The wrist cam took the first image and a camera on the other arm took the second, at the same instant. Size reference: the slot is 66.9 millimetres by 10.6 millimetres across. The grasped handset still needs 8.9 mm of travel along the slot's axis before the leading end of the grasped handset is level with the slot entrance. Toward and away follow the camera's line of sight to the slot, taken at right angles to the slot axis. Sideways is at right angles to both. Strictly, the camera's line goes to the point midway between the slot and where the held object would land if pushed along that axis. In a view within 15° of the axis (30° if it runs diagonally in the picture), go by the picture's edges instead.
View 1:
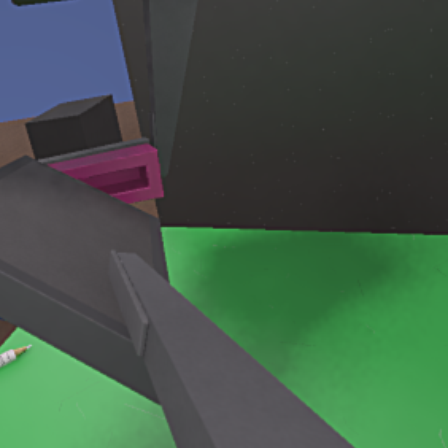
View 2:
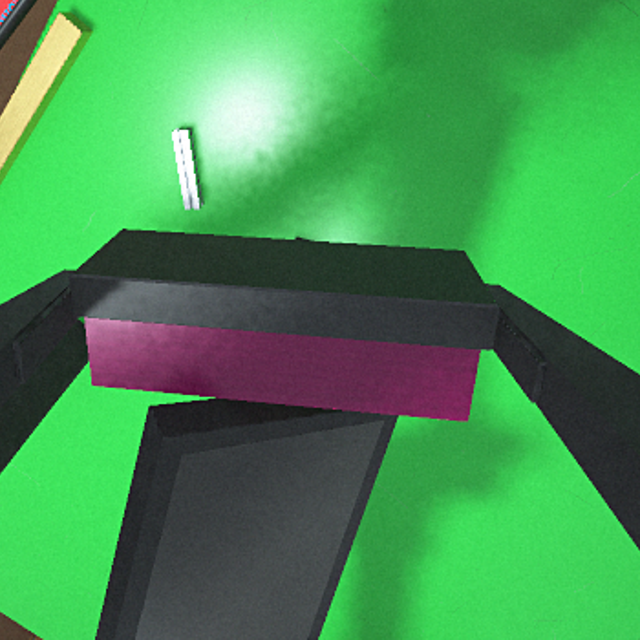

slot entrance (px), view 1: [77, 191]
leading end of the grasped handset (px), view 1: [86, 195]
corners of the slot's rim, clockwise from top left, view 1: [6, 195], [145, 165], [149, 187], [11, 215]
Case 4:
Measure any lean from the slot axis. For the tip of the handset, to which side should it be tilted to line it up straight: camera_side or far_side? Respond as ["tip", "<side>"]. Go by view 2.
["tip", "camera_side"]
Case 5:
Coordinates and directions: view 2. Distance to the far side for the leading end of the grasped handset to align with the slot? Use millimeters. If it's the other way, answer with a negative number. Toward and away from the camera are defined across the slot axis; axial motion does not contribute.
0.1
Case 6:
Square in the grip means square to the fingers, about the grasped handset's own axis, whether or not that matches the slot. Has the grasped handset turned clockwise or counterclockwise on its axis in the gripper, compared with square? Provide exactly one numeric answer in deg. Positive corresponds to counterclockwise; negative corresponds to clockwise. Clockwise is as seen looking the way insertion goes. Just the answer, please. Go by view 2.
-21
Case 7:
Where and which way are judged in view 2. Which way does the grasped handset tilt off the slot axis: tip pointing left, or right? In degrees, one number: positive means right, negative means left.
13
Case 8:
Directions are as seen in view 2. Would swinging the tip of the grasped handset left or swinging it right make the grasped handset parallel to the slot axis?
left
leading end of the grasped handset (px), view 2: [290, 403]
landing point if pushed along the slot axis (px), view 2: [292, 371]
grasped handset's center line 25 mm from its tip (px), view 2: [264, 489]
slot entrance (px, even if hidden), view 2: [278, 370]
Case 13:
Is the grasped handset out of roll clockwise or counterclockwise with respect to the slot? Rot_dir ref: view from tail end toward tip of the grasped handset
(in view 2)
clockwise
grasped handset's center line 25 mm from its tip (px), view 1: [78, 208]
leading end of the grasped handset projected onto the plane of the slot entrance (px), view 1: [83, 190]
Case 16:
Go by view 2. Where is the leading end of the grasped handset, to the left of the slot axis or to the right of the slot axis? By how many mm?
3.1 mm right
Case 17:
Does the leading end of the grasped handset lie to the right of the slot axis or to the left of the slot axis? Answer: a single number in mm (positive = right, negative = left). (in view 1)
3.0
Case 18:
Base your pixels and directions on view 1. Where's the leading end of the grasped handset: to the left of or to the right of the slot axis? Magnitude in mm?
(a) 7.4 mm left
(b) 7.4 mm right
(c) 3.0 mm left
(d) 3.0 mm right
d
